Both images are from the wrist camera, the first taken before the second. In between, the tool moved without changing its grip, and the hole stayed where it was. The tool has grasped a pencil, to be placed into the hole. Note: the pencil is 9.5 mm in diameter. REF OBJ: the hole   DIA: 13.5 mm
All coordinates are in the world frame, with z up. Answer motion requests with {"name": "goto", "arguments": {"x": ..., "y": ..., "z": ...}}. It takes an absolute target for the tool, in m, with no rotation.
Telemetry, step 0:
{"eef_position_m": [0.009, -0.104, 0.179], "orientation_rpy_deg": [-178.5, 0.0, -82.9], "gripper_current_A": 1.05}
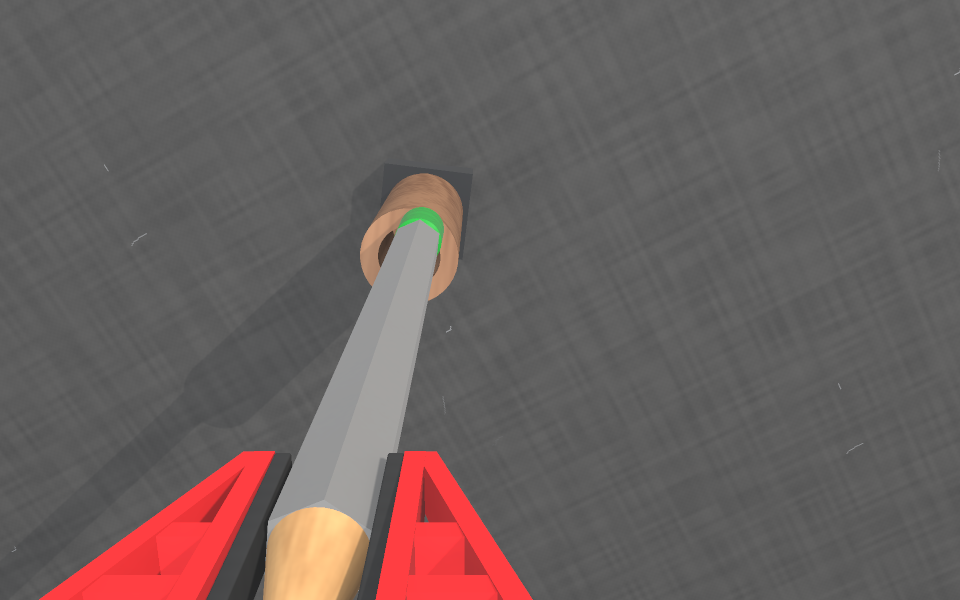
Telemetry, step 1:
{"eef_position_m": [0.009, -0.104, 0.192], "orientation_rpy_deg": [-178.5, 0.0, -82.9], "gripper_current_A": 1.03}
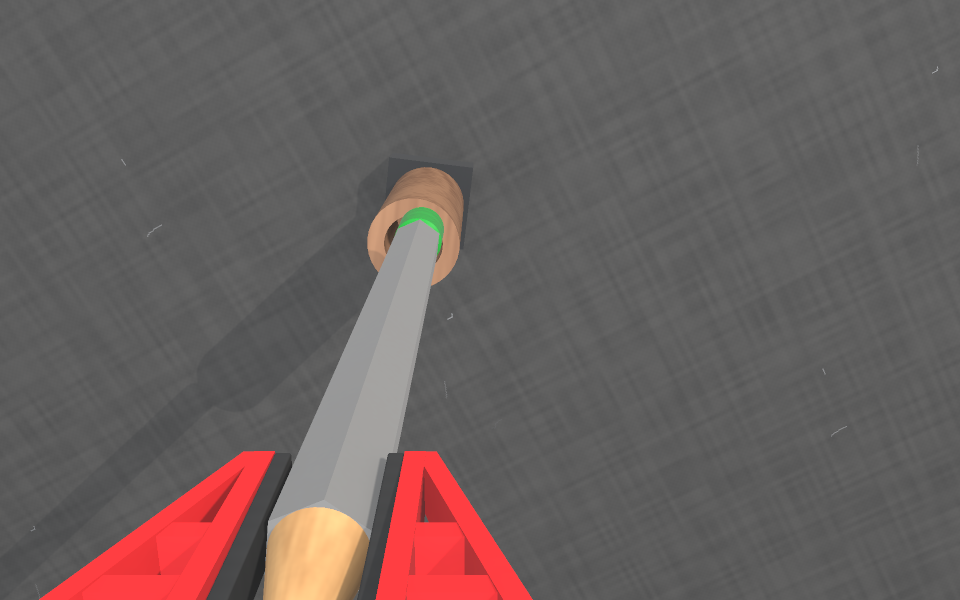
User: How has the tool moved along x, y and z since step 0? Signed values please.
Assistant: [0.000, 0.000, 0.013]
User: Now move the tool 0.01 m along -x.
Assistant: {"name": "goto", "arguments": {"x": -0.001, "y": -0.104, "z": 0.192}}
